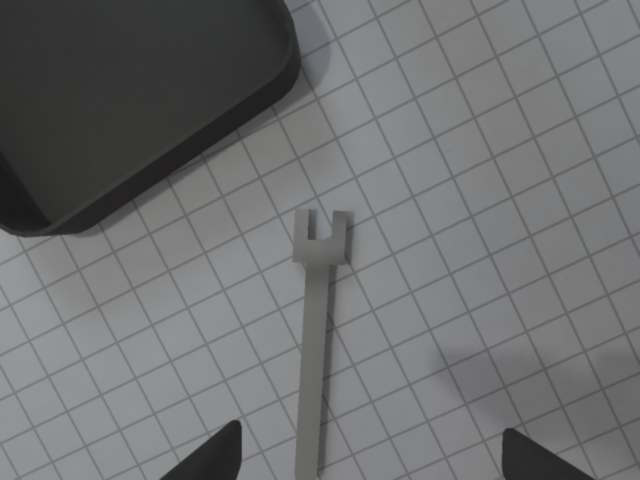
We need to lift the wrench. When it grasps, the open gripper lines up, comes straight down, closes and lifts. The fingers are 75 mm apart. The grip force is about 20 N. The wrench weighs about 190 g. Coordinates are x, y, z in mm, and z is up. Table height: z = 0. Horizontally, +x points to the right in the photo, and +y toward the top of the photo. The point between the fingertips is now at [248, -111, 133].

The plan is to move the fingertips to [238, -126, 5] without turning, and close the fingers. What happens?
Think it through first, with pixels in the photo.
Open fingertips: [278, 344] and [397, 346]
Their height above the table: 5 mm
Way in: clear.
The fingers overlap it by 4 mm from their tips.
Width at the pads: 15 mm
Once gripped, the pads press on it head-on.
Weight: about 190 g
Center of mass: [314, 333], 7 mm horizontally from the middle of where it's gripped
The pads can hold that.
Answer: It's held firmly, and lifts cleanly.

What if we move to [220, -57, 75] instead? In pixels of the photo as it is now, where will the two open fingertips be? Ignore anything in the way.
[211, 245] and [381, 246]

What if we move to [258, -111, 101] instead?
[290, 391] and [492, 396]

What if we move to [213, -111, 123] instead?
[143, 420] and [376, 427]
